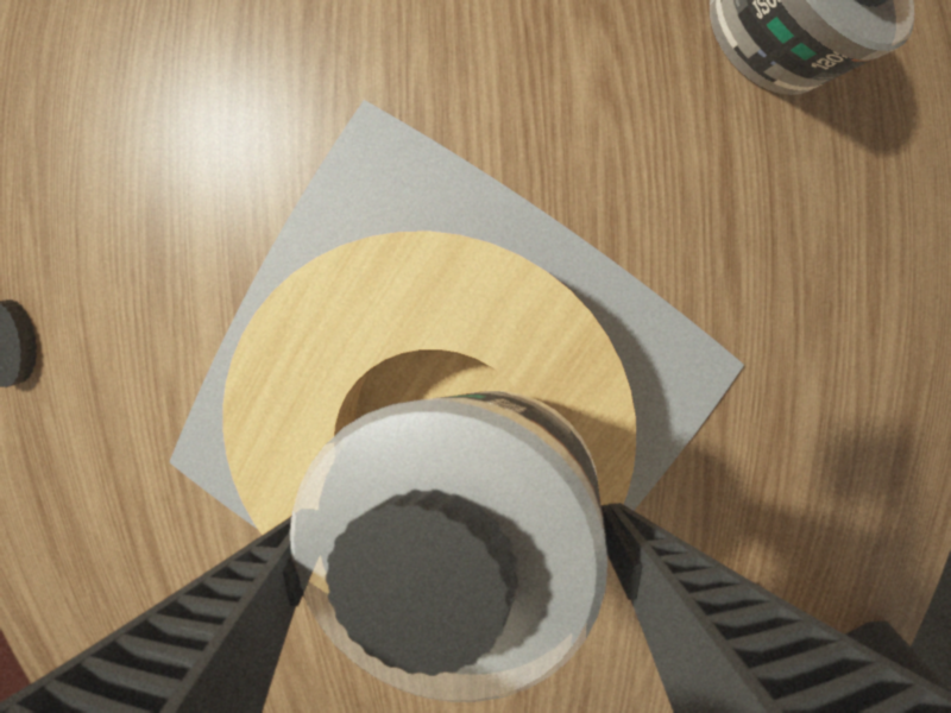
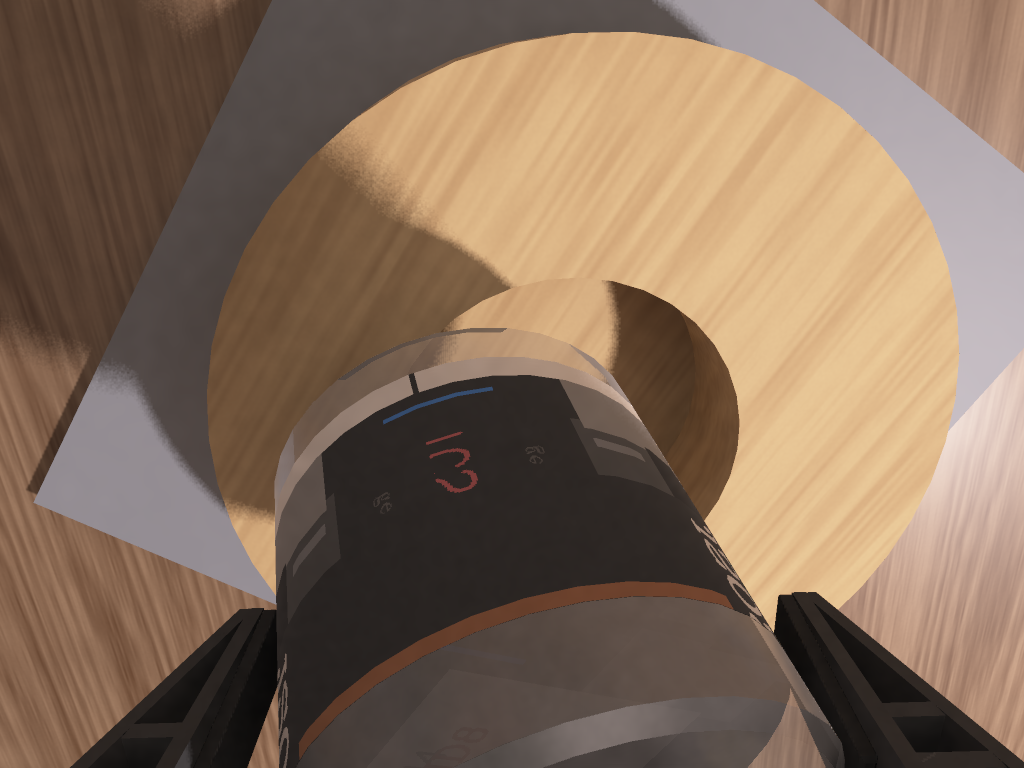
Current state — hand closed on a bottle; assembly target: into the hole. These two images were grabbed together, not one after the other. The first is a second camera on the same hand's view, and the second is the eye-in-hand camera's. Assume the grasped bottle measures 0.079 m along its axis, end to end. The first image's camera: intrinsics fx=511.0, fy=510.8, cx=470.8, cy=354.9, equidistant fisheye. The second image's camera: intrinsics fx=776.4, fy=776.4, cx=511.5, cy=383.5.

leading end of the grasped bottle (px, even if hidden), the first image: (495,492)
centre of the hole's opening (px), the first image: (433,451)
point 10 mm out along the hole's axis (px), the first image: (430,463)
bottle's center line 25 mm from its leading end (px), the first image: (478,513)
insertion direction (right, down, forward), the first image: [0.05, -0.19, 0.98]
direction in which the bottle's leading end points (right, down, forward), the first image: [0.22, 0.04, 0.98]
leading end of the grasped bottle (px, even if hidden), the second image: (462,476)
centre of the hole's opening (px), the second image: (566,449)
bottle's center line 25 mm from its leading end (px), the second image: (496,588)
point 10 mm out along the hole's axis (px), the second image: (574,474)
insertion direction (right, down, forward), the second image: [-0.08, -0.40, 0.91]
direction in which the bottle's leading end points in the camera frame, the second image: [-0.25, -0.57, 0.78]
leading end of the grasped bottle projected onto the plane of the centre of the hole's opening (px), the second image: (460,429)
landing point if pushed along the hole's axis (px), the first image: (495,469)

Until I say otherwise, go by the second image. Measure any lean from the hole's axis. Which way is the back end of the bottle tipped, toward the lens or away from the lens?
Away from the lens

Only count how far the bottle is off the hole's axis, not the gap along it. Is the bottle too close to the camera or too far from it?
Too close

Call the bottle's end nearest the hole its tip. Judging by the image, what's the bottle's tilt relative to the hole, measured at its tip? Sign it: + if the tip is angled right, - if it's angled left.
-8°

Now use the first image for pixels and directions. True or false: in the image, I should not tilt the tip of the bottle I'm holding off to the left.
False

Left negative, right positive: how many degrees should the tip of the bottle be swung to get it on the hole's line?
-12°

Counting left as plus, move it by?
22 mm

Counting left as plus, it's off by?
-22 mm
